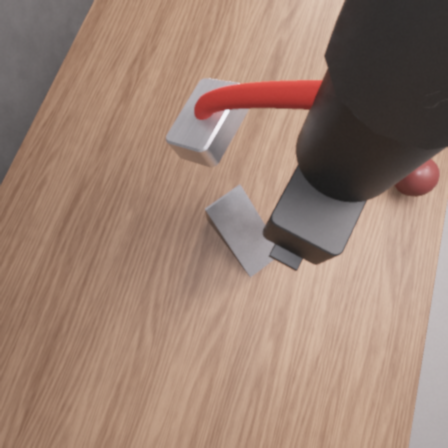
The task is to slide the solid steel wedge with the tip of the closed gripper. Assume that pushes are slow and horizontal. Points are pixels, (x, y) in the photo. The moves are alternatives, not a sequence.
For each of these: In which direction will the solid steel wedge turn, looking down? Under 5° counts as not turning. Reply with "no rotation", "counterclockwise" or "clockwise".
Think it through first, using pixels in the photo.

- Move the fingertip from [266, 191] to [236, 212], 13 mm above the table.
Center of mass: [238, 224]
Looking along the push, its line passes 13 mm right of the center of mass.
Pushing on the right turns it counterclockwise.
Answer: counterclockwise

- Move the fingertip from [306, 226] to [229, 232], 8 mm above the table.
Center of mass: [238, 224]
Looking along the push, its line passes 6 mm left of the center of mass.
Pushing on the left turns it clockwise.
Answer: clockwise
